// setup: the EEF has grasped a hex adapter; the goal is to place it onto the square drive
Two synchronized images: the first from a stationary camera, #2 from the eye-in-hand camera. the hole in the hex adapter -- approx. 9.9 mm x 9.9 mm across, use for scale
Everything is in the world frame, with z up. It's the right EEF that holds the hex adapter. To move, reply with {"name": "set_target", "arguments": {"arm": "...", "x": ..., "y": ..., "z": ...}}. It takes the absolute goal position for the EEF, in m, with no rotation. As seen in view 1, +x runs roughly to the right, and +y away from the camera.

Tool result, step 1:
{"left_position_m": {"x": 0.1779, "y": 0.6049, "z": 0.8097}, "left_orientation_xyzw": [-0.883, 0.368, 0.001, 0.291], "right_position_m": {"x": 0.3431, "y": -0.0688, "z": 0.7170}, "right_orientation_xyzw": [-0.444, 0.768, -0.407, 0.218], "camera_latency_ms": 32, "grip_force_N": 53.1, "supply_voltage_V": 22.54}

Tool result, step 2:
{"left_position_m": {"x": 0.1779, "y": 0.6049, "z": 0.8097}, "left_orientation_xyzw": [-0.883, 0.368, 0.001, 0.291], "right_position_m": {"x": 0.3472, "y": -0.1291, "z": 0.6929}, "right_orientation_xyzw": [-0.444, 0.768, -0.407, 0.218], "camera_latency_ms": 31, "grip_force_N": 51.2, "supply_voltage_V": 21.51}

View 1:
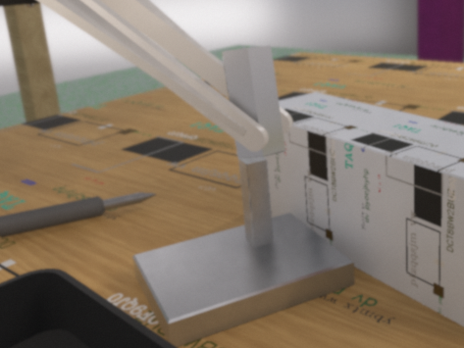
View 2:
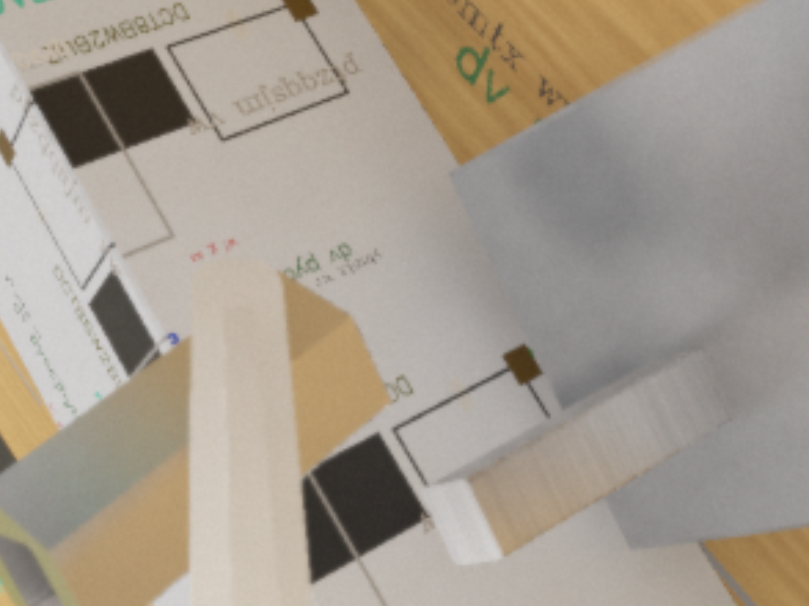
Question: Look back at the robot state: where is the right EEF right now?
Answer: {"x": 0.3472, "y": -0.1291, "z": 0.6929}
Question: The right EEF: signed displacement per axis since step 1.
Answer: {"x": 0.0041, "y": -0.0603, "z": -0.0241}
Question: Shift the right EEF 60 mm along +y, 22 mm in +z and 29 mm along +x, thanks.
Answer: {"name": "set_target", "arguments": {"arm": "right", "x": 0.3762, "y": -0.0691, "z": 0.7149}}
